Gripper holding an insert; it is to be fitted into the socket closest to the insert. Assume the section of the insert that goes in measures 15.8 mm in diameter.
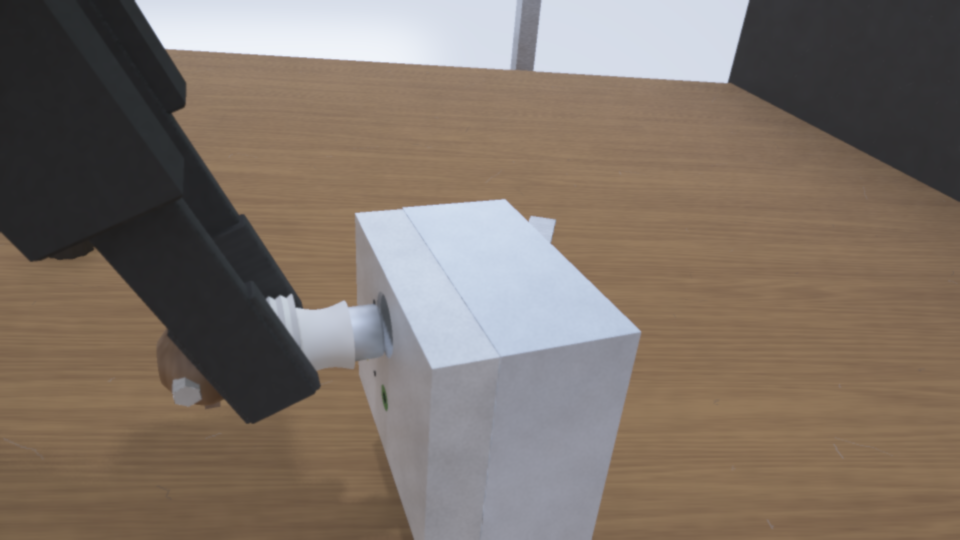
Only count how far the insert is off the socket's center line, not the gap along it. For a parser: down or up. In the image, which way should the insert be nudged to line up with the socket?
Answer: up
